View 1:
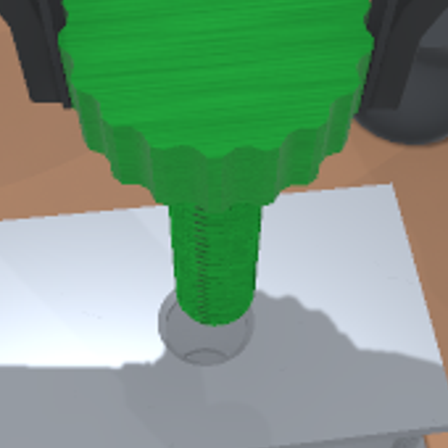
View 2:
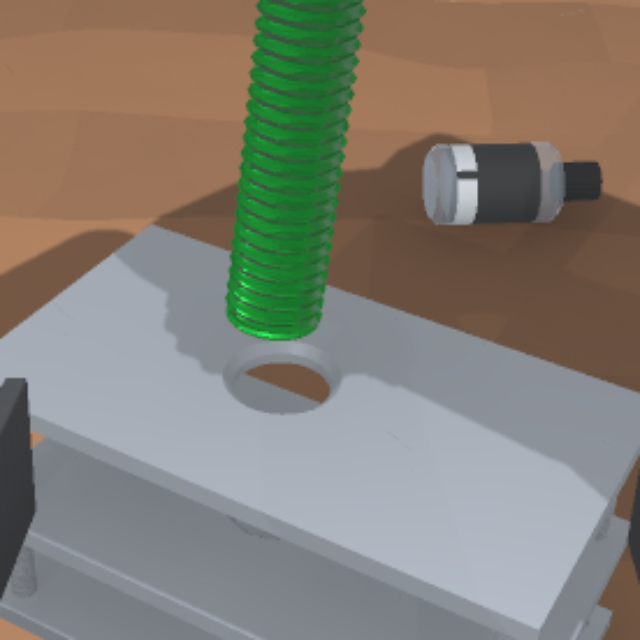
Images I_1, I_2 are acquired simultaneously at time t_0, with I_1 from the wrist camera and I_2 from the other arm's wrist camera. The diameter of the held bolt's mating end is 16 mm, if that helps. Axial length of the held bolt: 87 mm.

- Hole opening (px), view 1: (206, 320)
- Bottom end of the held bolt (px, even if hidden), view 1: (215, 289)
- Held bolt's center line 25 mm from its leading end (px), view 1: (215, 236)
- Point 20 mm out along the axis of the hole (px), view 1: (206, 271)
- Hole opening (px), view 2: (282, 376)
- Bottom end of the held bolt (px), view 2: (272, 317)
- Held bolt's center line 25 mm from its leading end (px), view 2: (290, 178)
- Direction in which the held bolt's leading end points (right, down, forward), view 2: [-0.14, 0.87, 0.47]
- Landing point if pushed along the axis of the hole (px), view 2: (271, 374)
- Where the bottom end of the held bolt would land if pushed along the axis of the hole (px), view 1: (214, 317)
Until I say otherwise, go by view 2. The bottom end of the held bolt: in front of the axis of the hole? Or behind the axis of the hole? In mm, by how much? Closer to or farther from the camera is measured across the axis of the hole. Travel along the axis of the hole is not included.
0.5 mm behind
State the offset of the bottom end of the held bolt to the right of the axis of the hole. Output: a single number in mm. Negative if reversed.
-1.9
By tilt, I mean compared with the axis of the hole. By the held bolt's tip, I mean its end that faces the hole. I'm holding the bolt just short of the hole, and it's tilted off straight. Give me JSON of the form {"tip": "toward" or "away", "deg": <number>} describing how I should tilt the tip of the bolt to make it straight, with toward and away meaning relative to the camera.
{"tip": "away", "deg": 6}
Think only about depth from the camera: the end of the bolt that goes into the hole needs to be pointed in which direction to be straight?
Away from the camera
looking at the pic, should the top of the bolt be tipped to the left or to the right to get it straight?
left
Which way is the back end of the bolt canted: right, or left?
It's canted right.
